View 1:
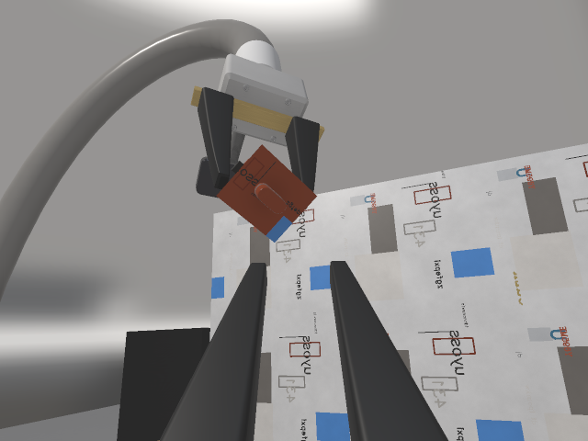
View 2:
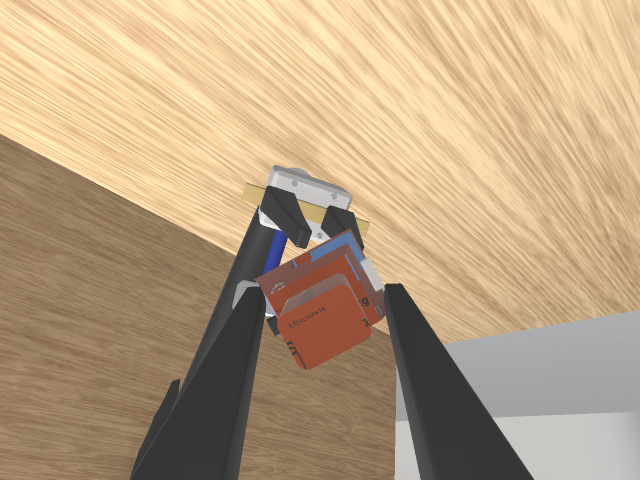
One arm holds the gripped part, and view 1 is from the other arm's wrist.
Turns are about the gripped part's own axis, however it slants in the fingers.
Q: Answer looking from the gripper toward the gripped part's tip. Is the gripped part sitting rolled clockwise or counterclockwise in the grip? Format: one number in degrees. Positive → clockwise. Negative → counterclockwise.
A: -27

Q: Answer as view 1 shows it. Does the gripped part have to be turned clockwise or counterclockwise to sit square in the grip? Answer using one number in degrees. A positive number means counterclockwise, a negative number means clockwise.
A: +27

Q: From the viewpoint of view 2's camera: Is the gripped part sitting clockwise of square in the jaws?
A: no
